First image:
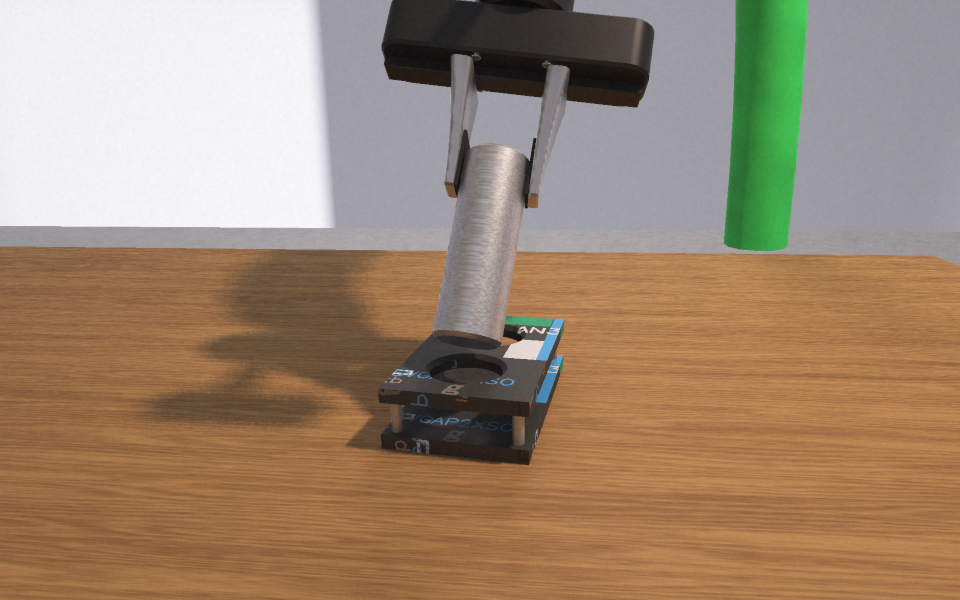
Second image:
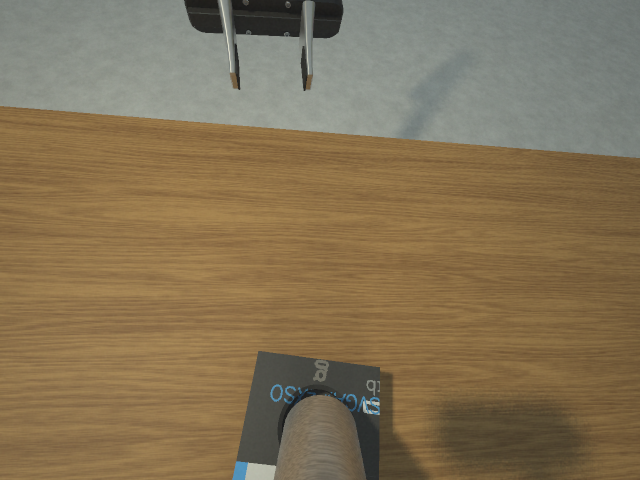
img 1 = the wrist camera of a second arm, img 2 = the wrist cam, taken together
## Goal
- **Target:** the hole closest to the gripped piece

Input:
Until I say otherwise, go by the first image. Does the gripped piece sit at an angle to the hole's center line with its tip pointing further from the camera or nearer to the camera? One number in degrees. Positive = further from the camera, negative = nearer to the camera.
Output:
-29

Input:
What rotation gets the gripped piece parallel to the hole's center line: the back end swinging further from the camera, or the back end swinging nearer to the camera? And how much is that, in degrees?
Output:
nearer, 29°

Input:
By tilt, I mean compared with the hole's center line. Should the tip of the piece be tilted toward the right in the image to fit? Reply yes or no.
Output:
yes

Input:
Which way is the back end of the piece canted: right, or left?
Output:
It's canted right.
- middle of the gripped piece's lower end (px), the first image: (466, 342)
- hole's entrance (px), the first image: (466, 367)
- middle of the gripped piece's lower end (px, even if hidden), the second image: (319, 428)
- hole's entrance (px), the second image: (317, 427)
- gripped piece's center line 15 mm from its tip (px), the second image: (319, 452)
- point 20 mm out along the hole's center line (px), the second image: (322, 429)
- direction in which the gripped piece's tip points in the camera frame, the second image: [0.00, 0.00, 1.00]
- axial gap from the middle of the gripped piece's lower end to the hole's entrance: 12 mm
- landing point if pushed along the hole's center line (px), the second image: (316, 427)
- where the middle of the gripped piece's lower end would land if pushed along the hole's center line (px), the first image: (466, 367)
